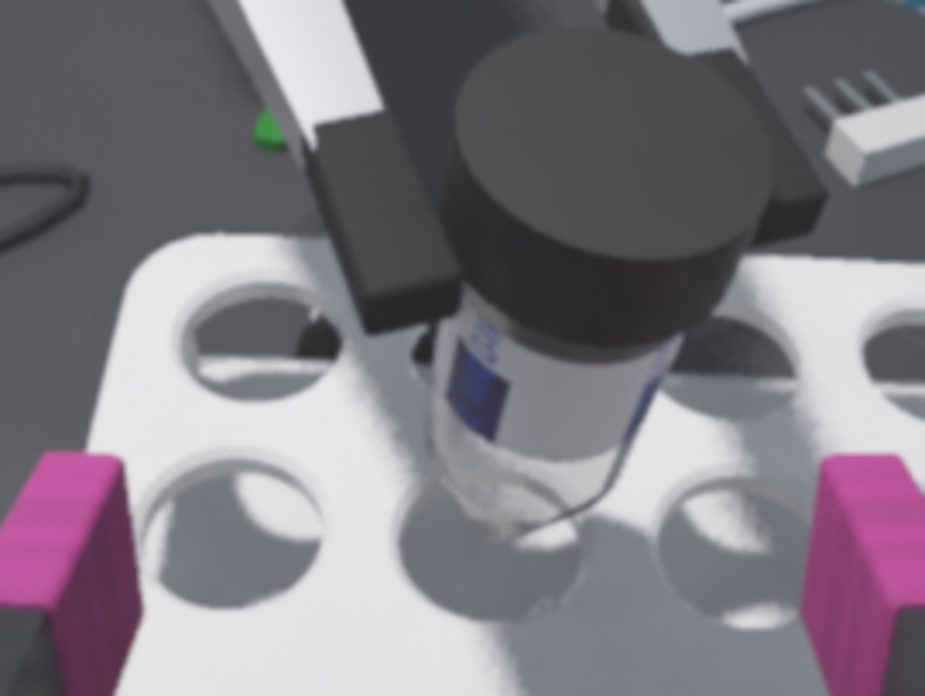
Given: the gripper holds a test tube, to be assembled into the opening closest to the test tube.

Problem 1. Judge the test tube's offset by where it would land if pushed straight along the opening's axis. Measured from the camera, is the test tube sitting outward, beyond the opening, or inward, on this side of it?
Inward

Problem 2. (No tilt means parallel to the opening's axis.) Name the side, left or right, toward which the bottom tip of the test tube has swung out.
left

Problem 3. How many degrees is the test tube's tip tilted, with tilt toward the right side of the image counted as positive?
-6°

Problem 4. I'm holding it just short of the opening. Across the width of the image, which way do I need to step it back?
To the left.

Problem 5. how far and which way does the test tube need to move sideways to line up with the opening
0.8 mm left

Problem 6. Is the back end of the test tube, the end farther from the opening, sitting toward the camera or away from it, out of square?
Toward the camera

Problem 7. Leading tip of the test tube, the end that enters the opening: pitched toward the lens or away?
Away
